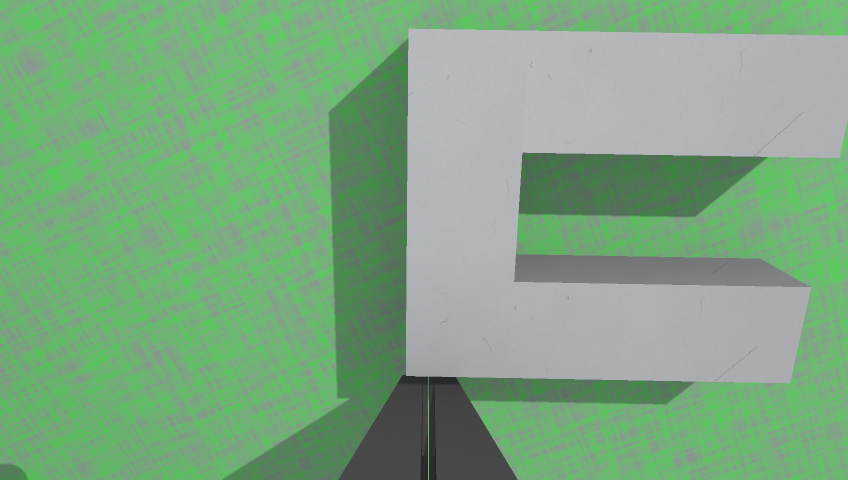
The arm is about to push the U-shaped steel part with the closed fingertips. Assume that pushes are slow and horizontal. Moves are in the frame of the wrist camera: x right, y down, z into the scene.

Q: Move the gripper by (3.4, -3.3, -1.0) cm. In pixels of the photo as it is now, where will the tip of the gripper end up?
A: (573, 262)

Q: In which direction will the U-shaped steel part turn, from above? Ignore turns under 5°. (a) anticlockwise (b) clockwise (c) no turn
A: c
